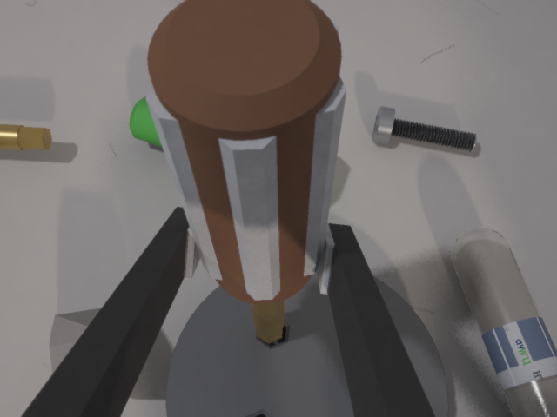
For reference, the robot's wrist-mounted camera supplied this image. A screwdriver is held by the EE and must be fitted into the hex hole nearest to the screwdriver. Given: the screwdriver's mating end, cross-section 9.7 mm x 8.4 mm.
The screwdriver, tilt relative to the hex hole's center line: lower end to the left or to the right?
Right
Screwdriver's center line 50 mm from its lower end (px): (265, 276)
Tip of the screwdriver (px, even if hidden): (269, 329)
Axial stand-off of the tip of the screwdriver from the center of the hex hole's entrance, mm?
Can't tell exactly when looking along the axis: probably 0 to 16 mm. A look from the side would settle it.
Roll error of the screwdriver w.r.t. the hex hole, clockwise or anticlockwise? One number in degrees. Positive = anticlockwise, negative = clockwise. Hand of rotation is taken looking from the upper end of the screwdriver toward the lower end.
2
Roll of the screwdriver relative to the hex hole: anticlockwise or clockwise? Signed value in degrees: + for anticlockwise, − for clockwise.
2
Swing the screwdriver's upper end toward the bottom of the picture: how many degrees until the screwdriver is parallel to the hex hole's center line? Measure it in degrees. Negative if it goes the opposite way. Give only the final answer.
1
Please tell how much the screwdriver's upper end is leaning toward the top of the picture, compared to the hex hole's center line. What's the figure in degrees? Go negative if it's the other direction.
1
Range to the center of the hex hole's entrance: 19.8 cm
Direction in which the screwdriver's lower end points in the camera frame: [0.02, 0.46, 0.89]
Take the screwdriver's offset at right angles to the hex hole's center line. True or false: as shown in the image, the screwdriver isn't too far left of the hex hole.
False
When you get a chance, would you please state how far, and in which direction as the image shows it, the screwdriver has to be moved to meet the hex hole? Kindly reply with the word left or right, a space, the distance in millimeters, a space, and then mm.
right 1.2 mm
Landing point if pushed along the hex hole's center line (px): (269, 331)
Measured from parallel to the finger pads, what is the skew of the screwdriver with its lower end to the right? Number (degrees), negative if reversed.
5
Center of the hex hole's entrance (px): (273, 331)
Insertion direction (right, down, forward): [-0.04, 0.44, 0.90]
